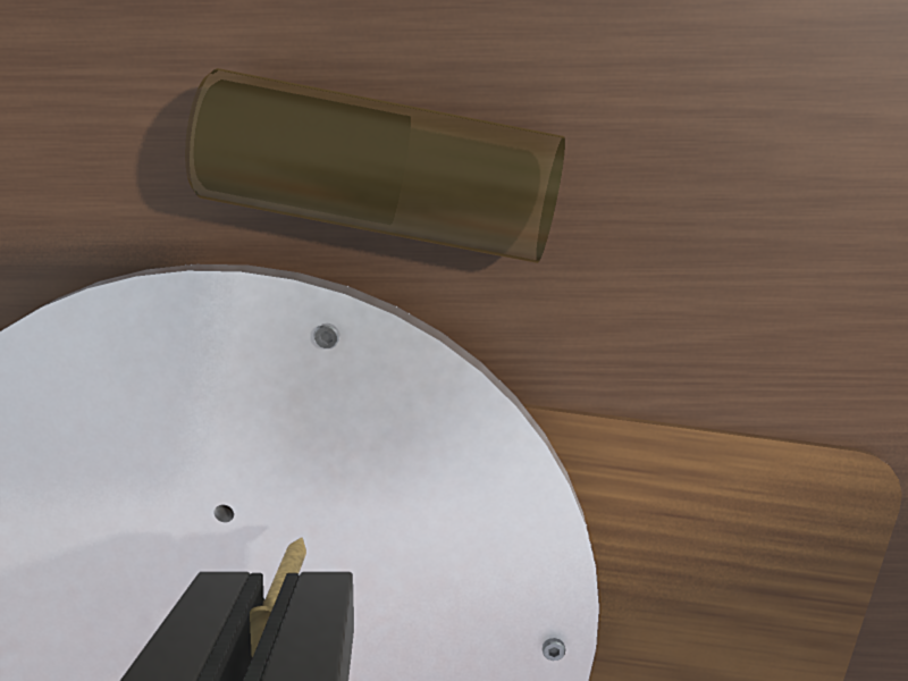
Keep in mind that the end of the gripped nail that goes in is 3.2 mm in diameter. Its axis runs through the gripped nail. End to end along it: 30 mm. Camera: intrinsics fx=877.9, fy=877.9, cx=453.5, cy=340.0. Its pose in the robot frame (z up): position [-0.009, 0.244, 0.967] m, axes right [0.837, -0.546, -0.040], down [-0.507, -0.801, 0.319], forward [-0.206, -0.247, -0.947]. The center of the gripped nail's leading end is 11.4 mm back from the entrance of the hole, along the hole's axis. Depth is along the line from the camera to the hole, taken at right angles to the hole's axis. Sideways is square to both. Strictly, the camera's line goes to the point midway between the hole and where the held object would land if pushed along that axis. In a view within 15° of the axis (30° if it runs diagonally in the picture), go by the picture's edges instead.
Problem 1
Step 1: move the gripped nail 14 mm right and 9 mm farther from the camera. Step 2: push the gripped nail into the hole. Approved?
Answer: No. That move goes the wrong way. Swing the gripped nail's rear end 7 degrees farther from the camera, pivoting on its leading end. Shift the gripped nail 14 mm left and 9 mm farther from the camera. Then guide it straight in.
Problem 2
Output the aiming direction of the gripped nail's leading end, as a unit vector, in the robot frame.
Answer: [-0.10, -0.08, -0.99]
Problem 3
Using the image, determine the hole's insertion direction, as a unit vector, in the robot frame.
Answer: [0.00, 0.00, -1.00]
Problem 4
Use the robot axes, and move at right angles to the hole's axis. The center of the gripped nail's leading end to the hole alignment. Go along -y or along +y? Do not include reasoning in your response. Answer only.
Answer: +y
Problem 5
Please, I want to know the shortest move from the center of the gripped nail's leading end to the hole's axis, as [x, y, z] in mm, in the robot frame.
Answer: [-15.0, 7.0, 0.0]
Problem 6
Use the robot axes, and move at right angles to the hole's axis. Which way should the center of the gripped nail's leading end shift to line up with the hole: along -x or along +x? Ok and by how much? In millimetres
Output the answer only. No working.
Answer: -x, 15 mm
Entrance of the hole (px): (224, 513)
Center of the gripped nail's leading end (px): (301, 538)
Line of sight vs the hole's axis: 34 degrees
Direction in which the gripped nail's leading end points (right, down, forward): [0.00, -0.20, 0.98]
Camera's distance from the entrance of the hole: 16.4 cm
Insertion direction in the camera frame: [0.04, -0.32, 0.95]
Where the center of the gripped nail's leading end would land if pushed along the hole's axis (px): (314, 504)
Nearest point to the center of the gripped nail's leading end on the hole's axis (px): (204, 548)
